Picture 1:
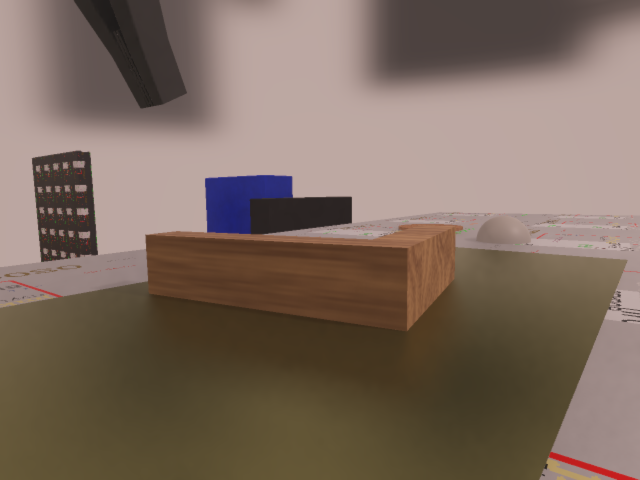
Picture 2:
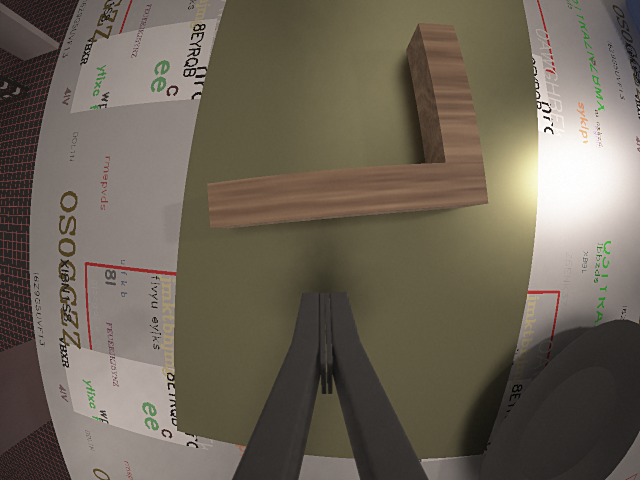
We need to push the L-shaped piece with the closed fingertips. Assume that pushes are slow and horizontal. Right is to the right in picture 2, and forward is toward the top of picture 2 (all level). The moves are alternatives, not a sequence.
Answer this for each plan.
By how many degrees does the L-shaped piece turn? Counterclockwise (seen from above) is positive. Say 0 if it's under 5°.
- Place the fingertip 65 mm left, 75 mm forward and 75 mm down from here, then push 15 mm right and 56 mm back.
23
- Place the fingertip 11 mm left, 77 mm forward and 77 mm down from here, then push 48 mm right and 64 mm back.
47
